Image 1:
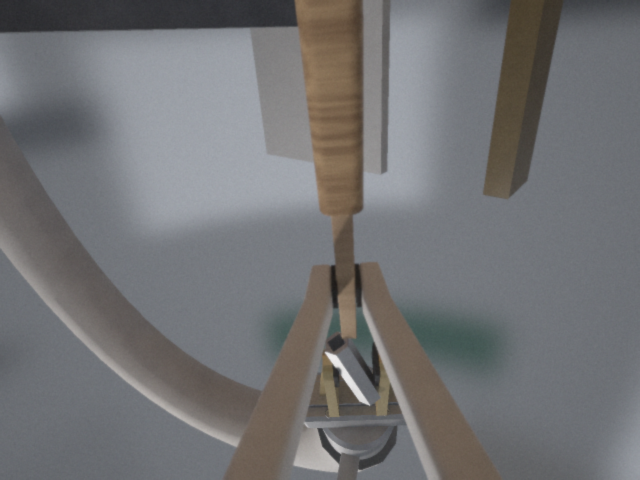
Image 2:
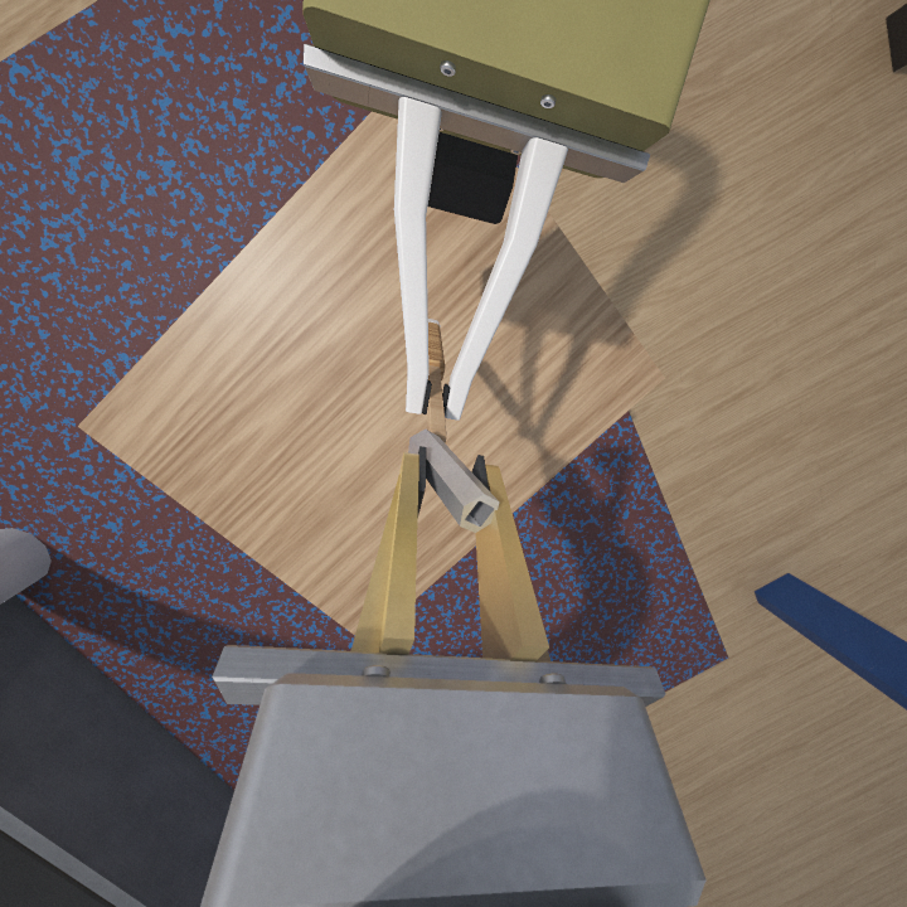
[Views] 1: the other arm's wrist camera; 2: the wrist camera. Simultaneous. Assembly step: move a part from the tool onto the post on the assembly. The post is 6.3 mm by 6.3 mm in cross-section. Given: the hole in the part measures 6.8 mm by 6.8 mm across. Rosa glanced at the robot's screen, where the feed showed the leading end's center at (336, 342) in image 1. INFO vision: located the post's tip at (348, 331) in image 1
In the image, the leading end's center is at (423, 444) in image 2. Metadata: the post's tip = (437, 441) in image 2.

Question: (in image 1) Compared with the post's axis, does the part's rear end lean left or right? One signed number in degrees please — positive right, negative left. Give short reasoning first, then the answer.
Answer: Leading end at (336, 342)
30 mm back along its center line: (360, 378)
If it were straight, that would be at (339, 372)
The difference has a component of 19.6 px right
At about 2.04 px/mm, that's 19.6 / 2.04 = 9.6 mm
Its rear end leans asin(9.6 / 30) = 19° that way, so its leading end points left
Final answer: 19
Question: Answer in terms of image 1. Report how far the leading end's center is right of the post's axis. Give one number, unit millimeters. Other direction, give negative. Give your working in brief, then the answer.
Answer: Leading end at (336, 342), post at (348, 331)
Gap along the axis ≈ 6.1 mm
Pushed straight on, it lands at (335, 335)
Its miss has a component of 13.6 px left
Scale that way ≈ 2.33 px/mm
Offset = 13.6 / 2.33 = 5.8 mm
Final answer: -5.8
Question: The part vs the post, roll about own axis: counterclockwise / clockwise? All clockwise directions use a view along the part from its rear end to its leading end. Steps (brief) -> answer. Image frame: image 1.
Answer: Across its leading end, its midline runs from (325, 350) to (347, 334)
Matched to the post, that would run from (323, 345) to (349, 339)
So it's rolled about 28° clockwise
Final answer: clockwise
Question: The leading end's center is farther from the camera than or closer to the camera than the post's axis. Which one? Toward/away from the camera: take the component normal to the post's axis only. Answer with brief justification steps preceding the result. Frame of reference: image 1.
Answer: Image 1: leading end at (336, 342), post at (348, 331)
Image 2: leading end at (423, 444), post at (437, 441)
Let g be the gap along the axis, d the offset away from image 1's camera, and s the offset to the right in image 1
s ≈ -5.8 mm
In image 1 it looks 4.4 mm out along the axis: 0.5 g - 0.87 d - 0.03 s = 4.4
In image 2 it looks 0.7 mm out along the axis: 0.53 g + 0.82 d + 0.24 s = 0.7
Solving: g = 6.1 mm, d = -1.4 mm
Final answer: closer
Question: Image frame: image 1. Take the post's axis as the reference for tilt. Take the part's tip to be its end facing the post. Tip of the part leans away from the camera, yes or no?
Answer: Yes
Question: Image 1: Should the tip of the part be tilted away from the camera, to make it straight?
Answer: No
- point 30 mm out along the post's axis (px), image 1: (350, 363)
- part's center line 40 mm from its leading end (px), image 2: (472, 504)
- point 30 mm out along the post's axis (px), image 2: (440, 491)
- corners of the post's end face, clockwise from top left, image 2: (430, 433), (447, 436), (443, 449), (427, 447)
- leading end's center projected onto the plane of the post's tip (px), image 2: (423, 436)
